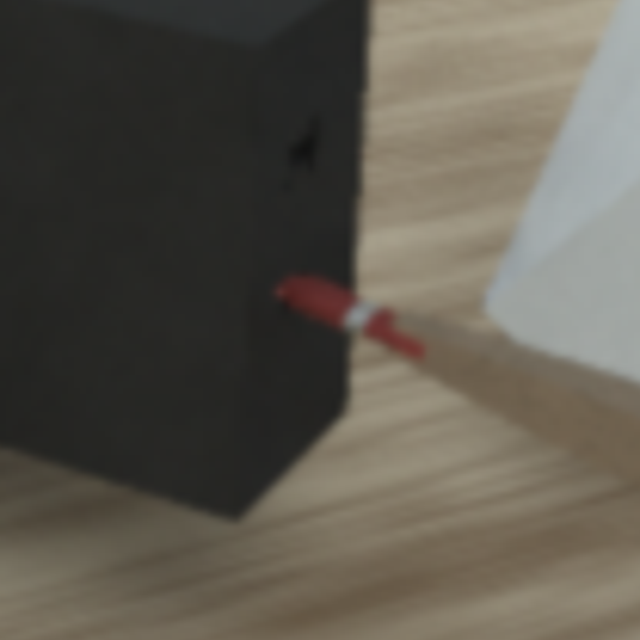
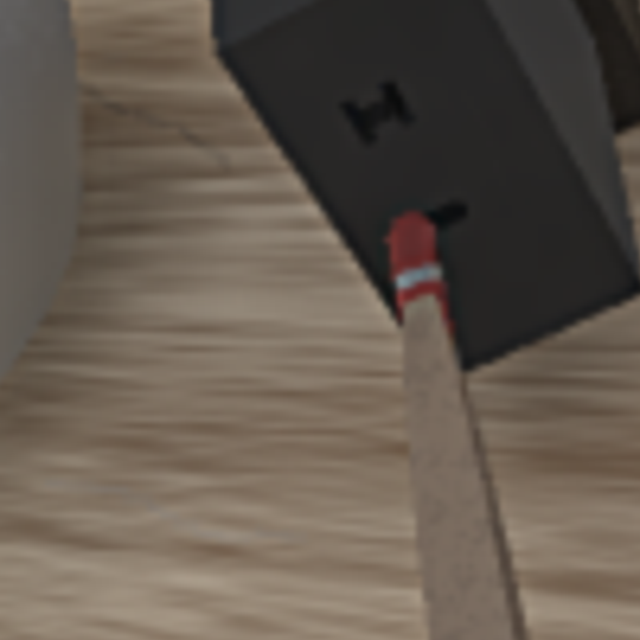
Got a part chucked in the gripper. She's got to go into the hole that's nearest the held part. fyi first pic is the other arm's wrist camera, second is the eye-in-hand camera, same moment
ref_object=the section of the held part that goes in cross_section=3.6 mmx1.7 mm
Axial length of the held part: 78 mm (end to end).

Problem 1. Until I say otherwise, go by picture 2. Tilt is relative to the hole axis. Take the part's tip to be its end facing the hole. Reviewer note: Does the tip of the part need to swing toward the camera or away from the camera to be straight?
The tip needs to swing 7° away from the camera.
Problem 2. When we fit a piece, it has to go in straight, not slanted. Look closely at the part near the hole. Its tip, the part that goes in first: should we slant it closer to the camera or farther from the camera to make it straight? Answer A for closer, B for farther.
B
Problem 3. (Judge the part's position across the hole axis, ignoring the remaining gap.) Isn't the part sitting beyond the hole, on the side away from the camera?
No
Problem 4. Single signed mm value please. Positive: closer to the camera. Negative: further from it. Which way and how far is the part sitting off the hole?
1
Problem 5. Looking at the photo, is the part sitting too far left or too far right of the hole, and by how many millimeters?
Too far left, 3 mm
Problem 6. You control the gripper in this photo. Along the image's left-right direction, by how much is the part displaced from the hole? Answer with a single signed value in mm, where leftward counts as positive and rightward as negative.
+3 mm
